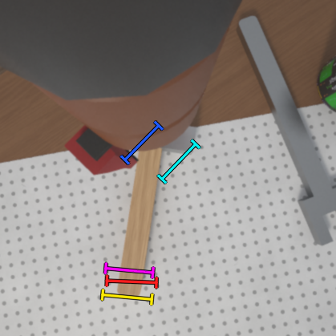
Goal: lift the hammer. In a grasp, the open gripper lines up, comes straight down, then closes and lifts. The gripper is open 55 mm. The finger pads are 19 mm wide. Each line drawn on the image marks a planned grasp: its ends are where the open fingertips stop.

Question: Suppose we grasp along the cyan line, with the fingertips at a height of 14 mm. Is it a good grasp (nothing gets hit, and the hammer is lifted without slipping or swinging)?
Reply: No.
